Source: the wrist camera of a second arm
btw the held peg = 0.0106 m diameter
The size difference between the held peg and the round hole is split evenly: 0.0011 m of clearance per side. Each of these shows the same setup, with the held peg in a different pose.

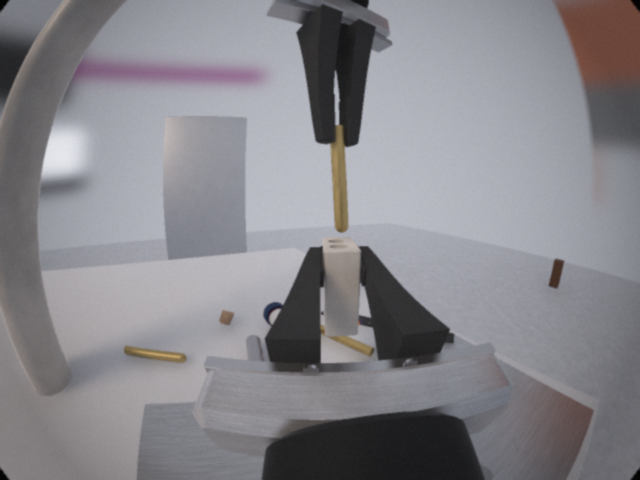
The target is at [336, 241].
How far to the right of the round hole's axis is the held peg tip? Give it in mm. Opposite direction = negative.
4.0
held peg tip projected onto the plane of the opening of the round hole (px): [341, 240]
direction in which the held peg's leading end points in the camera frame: [0.06, 0.98, 0.21]

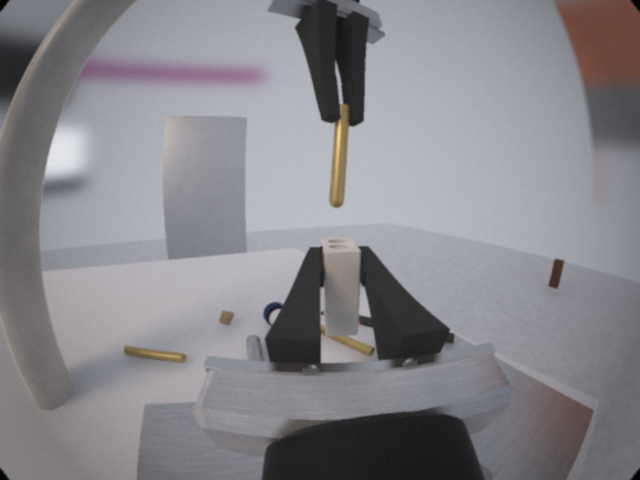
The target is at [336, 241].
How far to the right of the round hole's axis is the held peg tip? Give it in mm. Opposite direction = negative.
-0.2
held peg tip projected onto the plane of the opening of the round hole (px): [336, 243]
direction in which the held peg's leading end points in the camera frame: [-0.08, 1.00, 0.03]

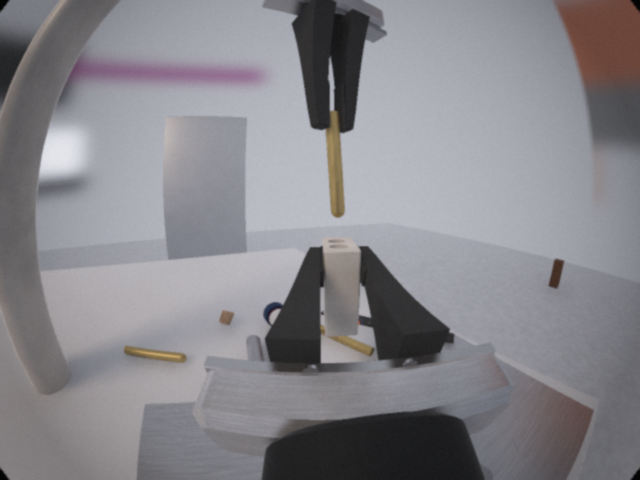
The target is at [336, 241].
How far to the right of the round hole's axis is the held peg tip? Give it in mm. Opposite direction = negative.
1.3
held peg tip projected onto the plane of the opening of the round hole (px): [338, 240]
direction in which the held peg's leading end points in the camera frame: [0.07, 0.97, 0.22]

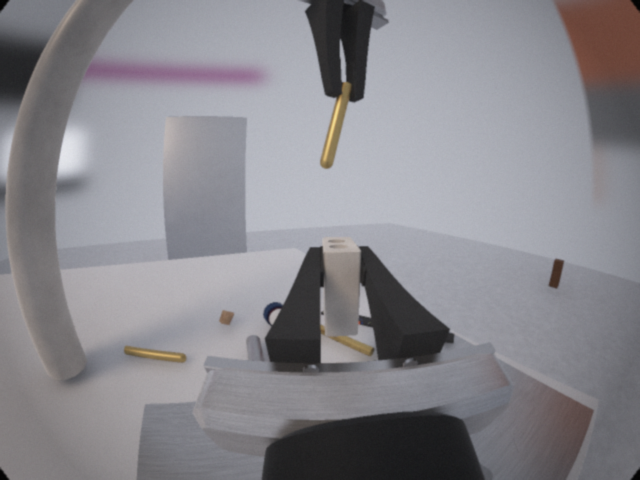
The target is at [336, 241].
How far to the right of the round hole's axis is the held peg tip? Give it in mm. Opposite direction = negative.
-7.9
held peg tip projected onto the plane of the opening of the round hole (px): [326, 238]
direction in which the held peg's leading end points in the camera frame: [-0.23, 0.97, 0.05]
